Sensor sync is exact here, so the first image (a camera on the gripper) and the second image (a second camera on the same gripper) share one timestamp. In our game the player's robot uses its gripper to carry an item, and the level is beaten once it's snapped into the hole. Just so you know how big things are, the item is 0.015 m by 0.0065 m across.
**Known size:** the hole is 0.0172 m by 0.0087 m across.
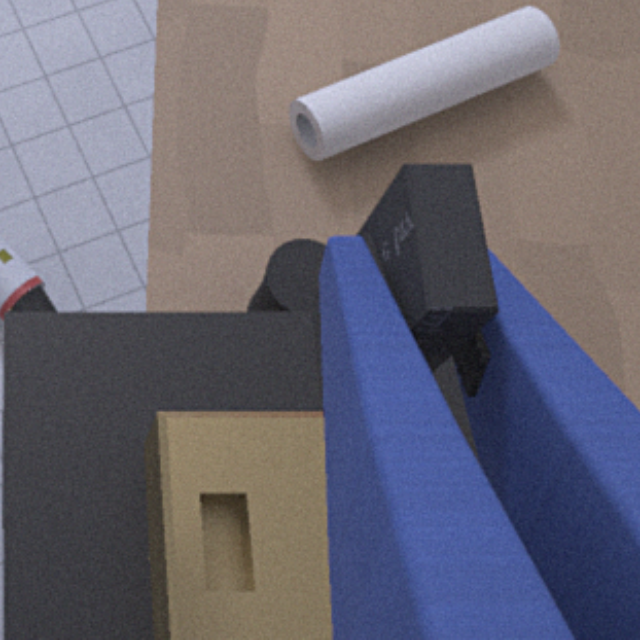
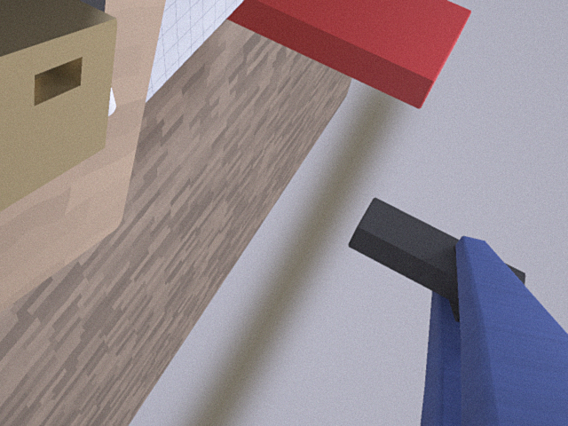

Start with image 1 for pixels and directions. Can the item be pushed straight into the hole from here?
No. Move the item 0.9 mm to the left and 7.0 mm toward the bottom of the picture. Then slide it straight in.
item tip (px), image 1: (343, 362)
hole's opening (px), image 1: (227, 541)
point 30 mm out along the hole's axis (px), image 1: (257, 509)
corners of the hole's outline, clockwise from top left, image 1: (199, 493), (246, 493), (255, 591), (206, 591)
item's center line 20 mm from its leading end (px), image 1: (388, 308)
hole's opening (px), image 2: (59, 80)
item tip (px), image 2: (360, 220)
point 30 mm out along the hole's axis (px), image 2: (156, 130)
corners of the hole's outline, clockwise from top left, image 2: (34, 75), (82, 56), (80, 85), (34, 106)
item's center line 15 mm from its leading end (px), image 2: (416, 249)
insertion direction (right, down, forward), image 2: [-0.88, -0.46, 0.15]
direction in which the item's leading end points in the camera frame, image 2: [-0.87, -0.46, 0.16]
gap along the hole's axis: 85.6 mm
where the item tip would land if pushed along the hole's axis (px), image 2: (77, 75)
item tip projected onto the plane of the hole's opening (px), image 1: (228, 501)
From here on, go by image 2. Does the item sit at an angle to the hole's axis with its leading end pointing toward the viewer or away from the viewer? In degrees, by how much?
0 degrees
